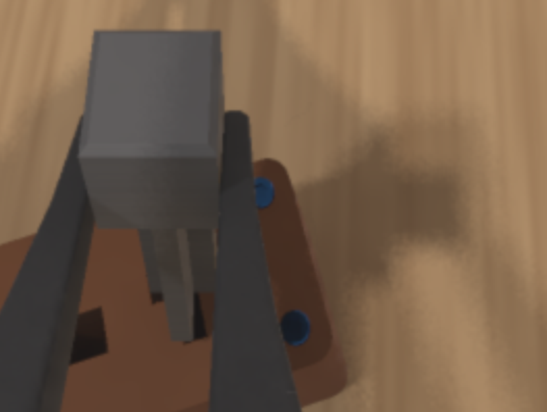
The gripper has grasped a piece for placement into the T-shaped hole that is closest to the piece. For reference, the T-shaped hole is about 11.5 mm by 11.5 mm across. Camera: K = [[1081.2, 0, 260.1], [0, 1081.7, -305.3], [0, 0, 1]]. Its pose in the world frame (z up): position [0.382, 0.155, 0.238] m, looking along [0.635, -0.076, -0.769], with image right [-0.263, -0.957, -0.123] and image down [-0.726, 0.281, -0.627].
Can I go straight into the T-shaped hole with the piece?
Not yet. Tilt the piece's tail end 7 degrees left and 7 degrees down in the image, pivoting on its leading end. Turn it 15 degrees counterclockwise, as seen from its tail end. Move the piece 1.1 mm up in the image. Then push it straight in.

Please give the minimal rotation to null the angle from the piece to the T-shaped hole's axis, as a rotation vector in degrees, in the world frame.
[-9, -5, 0]

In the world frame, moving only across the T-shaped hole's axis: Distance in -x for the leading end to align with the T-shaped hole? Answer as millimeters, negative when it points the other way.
-1.2

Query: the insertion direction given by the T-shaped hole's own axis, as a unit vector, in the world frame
[0.00, 0.00, -1.00]

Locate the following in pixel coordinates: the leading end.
x=183, y=303

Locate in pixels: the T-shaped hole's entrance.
x=187, y=301

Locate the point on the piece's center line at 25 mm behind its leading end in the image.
x=174, y=243

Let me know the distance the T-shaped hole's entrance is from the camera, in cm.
20.4 cm

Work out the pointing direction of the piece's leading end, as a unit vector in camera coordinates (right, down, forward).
[0.00, 0.73, 0.69]

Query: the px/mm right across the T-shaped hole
6.0

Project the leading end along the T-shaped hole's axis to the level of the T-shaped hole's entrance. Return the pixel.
x=188, y=309
